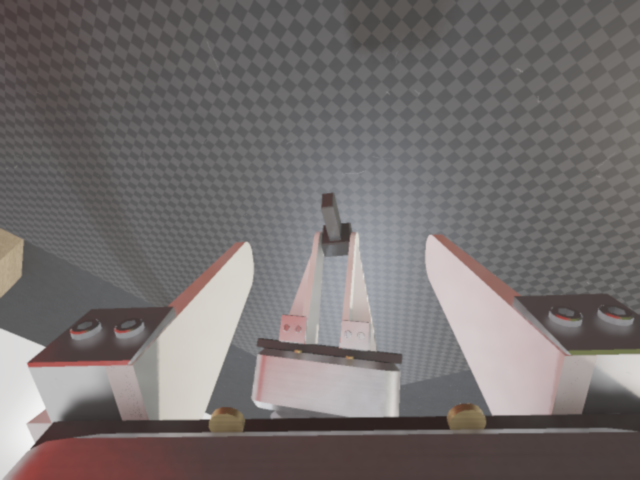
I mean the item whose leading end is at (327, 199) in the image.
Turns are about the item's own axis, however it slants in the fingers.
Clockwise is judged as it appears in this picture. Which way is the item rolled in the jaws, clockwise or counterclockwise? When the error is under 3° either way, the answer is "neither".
Counterclockwise
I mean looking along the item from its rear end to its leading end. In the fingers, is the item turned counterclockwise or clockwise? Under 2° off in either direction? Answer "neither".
Clockwise
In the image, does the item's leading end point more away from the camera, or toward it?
Toward
